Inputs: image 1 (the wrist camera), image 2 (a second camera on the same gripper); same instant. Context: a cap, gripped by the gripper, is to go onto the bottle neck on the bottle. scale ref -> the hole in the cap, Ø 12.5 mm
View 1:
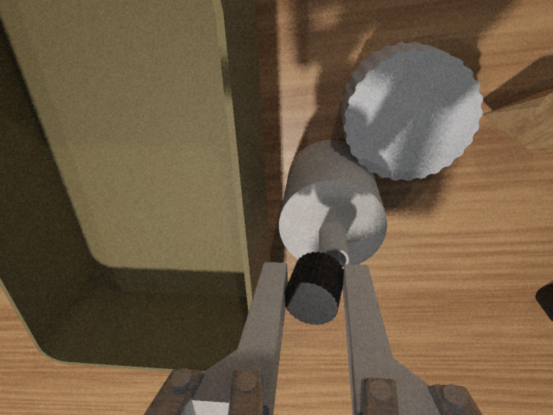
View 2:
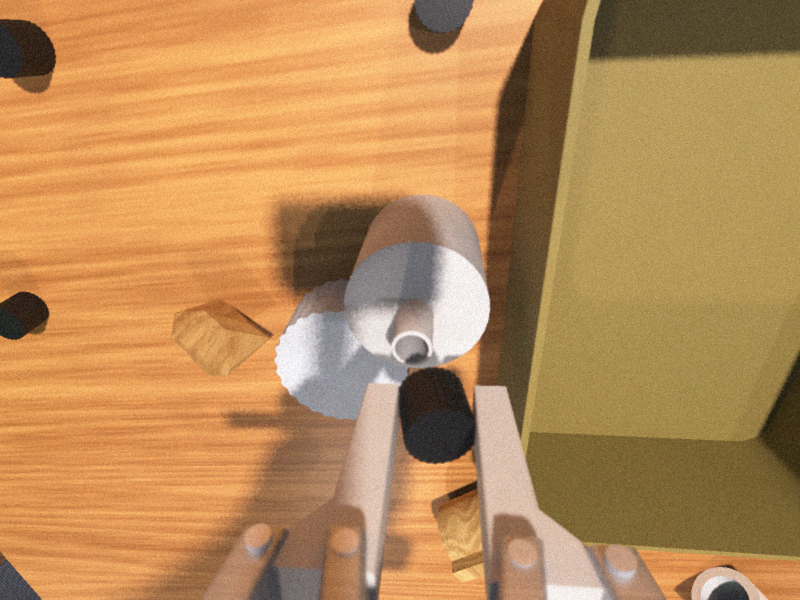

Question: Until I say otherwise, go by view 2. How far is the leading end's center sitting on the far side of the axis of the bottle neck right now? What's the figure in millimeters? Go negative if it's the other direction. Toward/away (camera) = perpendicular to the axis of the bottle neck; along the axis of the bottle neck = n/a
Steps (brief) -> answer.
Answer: View 2: leading end at [430, 393], bottle neck at [411, 349]
View 1: leading end at [319, 272], bottle neck at [333, 260]
Let g be the gap along the axis, d the offset away from view 2's camera, and s the offset to the right in view 2
s ≈ 5.7 mm
In view 2 it looks 11.0 mm out along the axis: 0.58 g + 0.82 d - 0.03 s = 11.0
In view 1 it looks 3.9 mm out along the axis: 0.63 g - 0.77 d - 0.11 s = 3.9
Solving: g = 12.8 mm, d = 4.6 mm
=> +4.6
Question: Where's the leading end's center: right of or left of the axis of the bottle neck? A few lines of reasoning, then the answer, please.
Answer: Leading end at [430, 393], bottle neck at [411, 349]
Gap along the axis ≈ 12.8 mm
Pushed straight on, it lands at [431, 363]
Its miss has a component of 20.3 px right
Scale that way ≈ 3.56 px/mm
Offset = 20.3 / 3.56 = 5.7 mm
=> right
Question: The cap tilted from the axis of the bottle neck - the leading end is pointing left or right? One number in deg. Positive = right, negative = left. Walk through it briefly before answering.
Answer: Leading end at [430, 393]
10 mm back along its center line: [436, 420]
If it were straight, that would be at [429, 420]
The difference has a component of 7.9 px right
At about 4.16 px/mm, that's 7.9 / 4.16 = 1.9 mm
Its back end leans asin(1.9 / 10) = 11° that way, so its leading end points left
=> -11
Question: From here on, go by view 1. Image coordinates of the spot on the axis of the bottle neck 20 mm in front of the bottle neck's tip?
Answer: [335, 298]
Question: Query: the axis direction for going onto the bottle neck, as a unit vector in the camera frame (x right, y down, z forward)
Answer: [0.10, -0.50, 0.86]
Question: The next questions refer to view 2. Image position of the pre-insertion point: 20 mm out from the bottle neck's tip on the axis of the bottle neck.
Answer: [407, 396]
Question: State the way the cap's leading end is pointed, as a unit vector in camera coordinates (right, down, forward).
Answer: [-0.09, -0.50, 0.86]
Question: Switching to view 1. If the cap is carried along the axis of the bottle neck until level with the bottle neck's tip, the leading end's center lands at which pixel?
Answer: [319, 249]
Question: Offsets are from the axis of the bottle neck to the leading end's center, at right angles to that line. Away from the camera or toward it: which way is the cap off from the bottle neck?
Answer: toward
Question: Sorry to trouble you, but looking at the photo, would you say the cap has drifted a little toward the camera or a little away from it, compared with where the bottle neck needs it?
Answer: toward
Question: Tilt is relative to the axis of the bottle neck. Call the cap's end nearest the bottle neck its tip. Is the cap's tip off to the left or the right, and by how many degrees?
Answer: The right, 11°
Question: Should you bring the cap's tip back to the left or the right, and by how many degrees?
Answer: The left, 11°
